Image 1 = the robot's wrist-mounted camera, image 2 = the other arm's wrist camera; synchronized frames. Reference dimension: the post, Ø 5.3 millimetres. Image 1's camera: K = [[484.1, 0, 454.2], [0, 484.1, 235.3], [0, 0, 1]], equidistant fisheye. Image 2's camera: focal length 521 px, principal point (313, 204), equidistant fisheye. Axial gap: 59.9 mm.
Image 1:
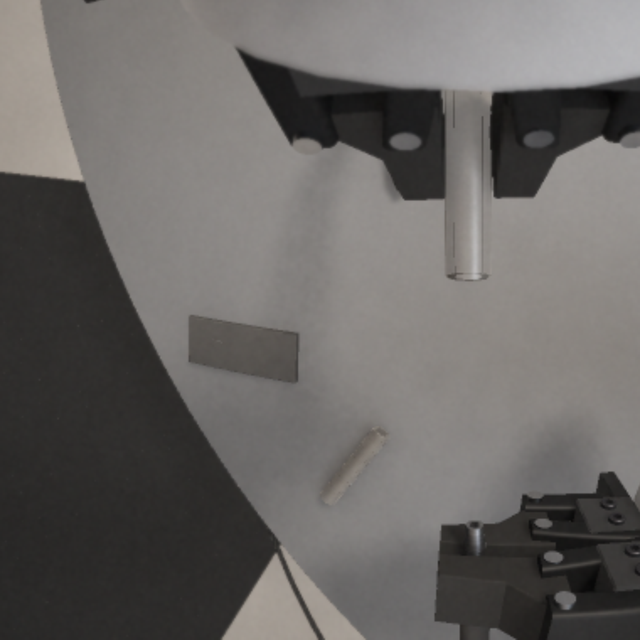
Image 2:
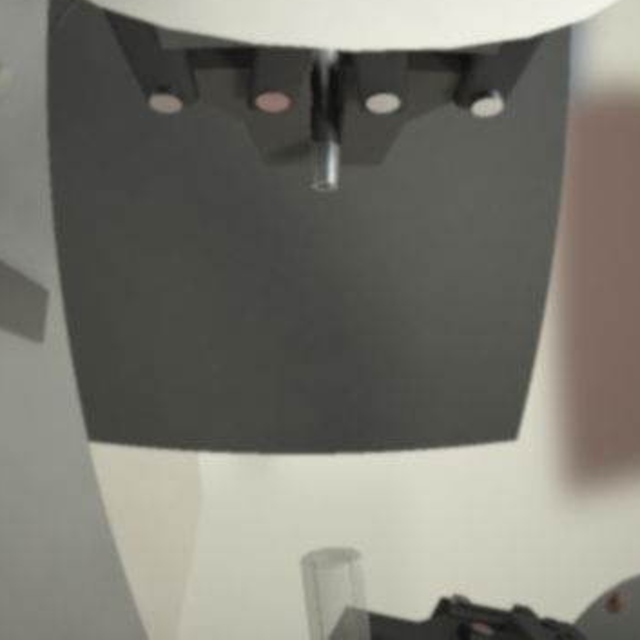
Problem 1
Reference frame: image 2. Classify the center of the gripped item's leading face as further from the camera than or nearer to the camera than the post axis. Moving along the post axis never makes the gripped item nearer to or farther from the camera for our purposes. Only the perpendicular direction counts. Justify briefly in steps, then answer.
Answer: Image 2: leading end at (330, 556), post at (324, 186)
Image 1: leading end at (468, 276), post at (474, 524)
Let g be the gap along the axis, d the offset away from image 2's camera, and s the offset to the right in image 2
s ≈ 1.1 mm
In image 2 it looks 56.9 mm out along the axis: 0.94 g + 0.33 d = 56.9
In image 1 it looks -0.9 mm across the axis (right is positive): -1.0 d + 0.07 s = -0.9
Solving: g = 60.2 mm, d = 1.0 mm
Answer: further
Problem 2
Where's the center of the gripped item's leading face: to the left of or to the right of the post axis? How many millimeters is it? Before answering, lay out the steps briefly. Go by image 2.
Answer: Leading end at (330, 556), post at (324, 186)
Gap along the axis ≈ 59.9 mm
Pushed straight on, it lands at (331, 188)
Its miss has a component of 6.9 px to the right
Scale that way ≈ 6.11 px/mm
Offset = 6.9 / 6.11 = 1.1 mm
Answer: right, 1.1 mm
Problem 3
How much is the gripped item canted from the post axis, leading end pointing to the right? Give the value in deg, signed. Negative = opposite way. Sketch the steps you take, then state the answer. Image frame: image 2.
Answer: Leading end at (330, 556)
10 mm back along its center line: (336, 609)
If it were straight, that would be at (330, 609)
The difference has a component of 6.5 px to the right
At about 6.32 px/mm, that's 6.5 / 6.32 = 1.0 mm
Its back end leans asin(1.0 / 10) = 6° that way, so its leading end points to the left
Answer: -6
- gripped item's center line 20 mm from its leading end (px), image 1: (468, 177)
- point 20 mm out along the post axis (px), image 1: (474, 453)
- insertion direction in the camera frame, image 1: [0.02, 1.00, 0.01]
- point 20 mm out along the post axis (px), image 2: (324, 309)
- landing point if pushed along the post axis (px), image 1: (471, 527)
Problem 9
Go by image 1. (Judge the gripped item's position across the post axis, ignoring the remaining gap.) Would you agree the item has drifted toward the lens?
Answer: Yes
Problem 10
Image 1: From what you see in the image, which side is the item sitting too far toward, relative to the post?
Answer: The left
